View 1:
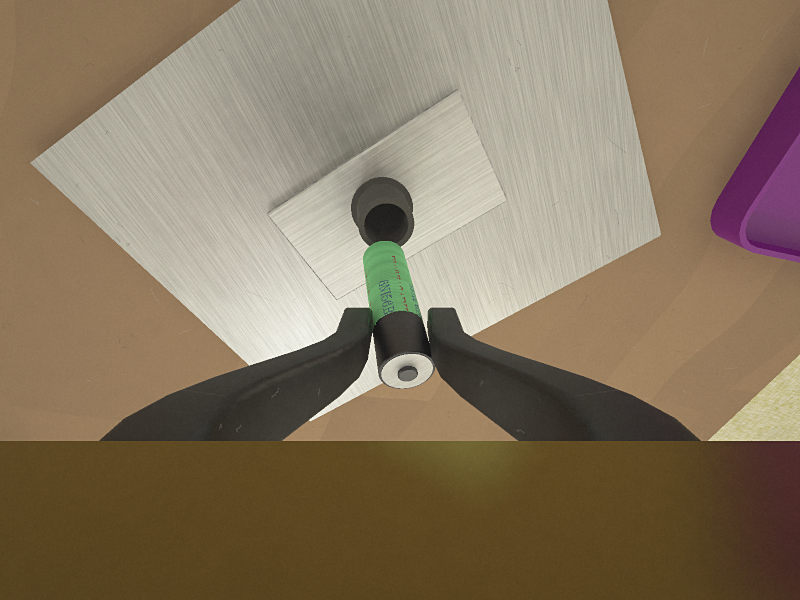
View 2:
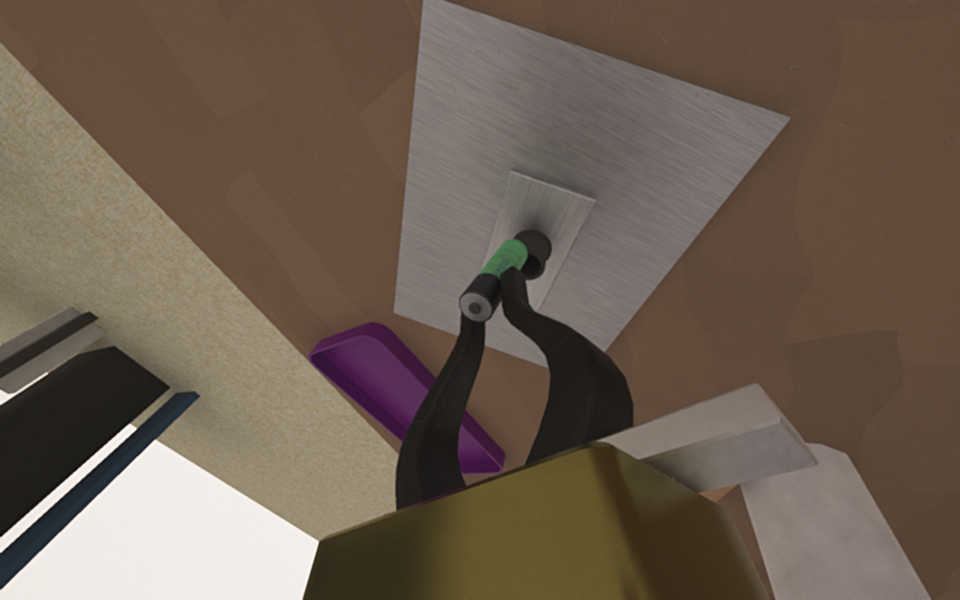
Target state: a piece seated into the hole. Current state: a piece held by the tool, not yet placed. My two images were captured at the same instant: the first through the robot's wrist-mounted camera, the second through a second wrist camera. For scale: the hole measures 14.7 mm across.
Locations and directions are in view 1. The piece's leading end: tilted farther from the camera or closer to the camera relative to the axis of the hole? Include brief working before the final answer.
If it were straight, the piece would be seen about 25° from end-on
It's seen about 35° from end-on
Its rear end leans 35 - 25 = 10° farther from the camera, so its leading end points closer to the camera
Answer: Closer
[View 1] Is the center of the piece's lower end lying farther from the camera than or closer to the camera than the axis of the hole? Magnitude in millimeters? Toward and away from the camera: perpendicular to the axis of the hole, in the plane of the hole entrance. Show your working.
View 1: leading end at x=383, y=258, hole at x=386, y=225
View 2: leading end at x=513, y=252, hole at x=526, y=265
Let g be the gap along the axis, d the offset away from view 1's camera, and s the offset to the right in view 1
s ≈ -3.4 mm
In view 1 it looks 10.5 mm out along the axis: 0.36 g + 0.93 d + 0.03 s = 10.5
In view 2 it looks -5.0 mm out along the axis: 0.57 g - 0.37 d + 0.74 s = -5.0
Solving: g = 2.4 mm, d = 10.5 mm
Answer: 10.5 mm farther
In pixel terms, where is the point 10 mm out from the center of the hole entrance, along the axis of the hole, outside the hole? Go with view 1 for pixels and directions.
x=389, y=236
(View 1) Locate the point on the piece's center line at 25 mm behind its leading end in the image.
x=393, y=306
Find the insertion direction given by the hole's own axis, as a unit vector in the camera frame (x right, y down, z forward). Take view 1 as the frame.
[-0.12, -0.51, 0.85]
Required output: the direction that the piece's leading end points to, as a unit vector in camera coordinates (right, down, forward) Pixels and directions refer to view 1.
[-0.15, -0.64, 0.76]
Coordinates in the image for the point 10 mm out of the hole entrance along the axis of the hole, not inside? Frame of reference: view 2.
x=523, y=277
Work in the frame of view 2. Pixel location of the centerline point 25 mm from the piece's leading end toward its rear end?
x=497, y=276
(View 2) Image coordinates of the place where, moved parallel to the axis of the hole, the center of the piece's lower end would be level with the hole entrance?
x=514, y=249
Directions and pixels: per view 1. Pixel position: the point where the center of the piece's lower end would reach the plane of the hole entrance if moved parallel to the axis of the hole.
x=383, y=255
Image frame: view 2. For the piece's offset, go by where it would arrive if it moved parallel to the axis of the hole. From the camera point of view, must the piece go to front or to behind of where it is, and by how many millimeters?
To behind, 7.4 mm
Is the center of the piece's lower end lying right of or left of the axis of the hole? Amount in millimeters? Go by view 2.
8.1 mm left
